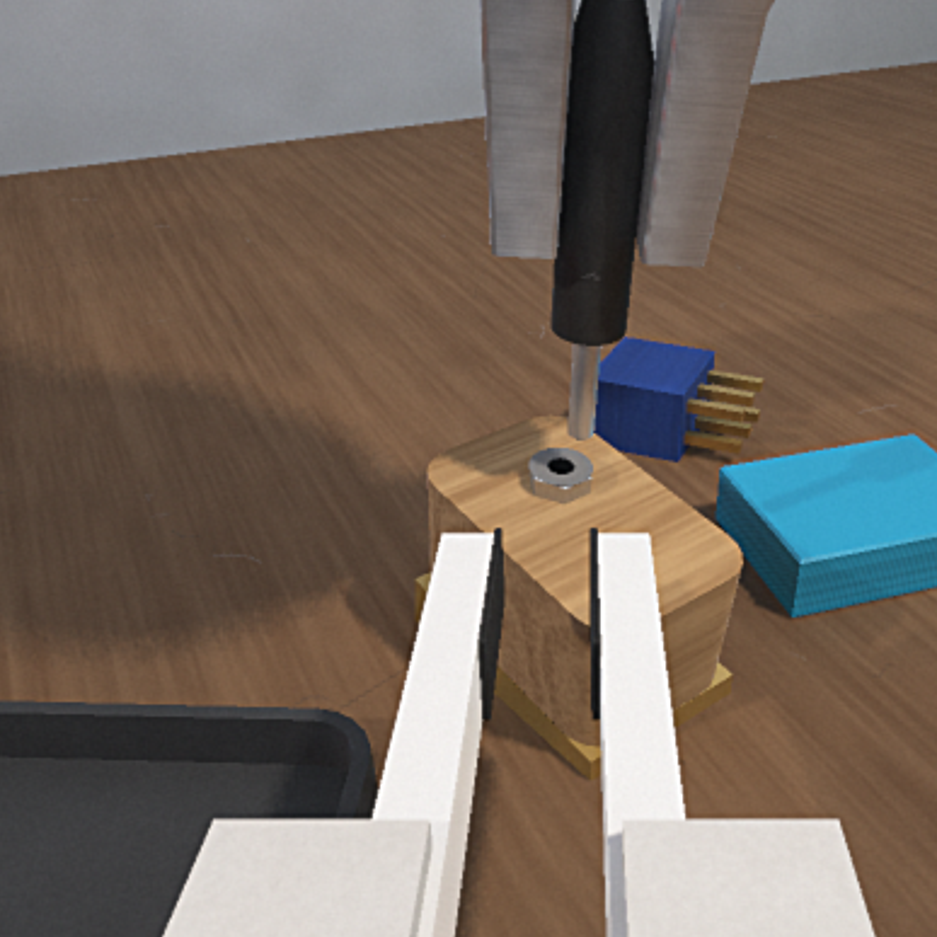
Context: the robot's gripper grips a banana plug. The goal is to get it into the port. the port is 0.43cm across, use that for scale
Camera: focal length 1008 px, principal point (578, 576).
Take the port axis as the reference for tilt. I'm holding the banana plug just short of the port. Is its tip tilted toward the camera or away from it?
Toward the camera.

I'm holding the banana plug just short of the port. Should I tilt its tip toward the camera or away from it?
Away from the camera.

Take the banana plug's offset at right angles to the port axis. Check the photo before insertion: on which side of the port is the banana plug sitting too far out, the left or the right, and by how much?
The right, 2.5 mm

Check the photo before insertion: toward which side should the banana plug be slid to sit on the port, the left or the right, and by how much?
The left, 2.5 mm
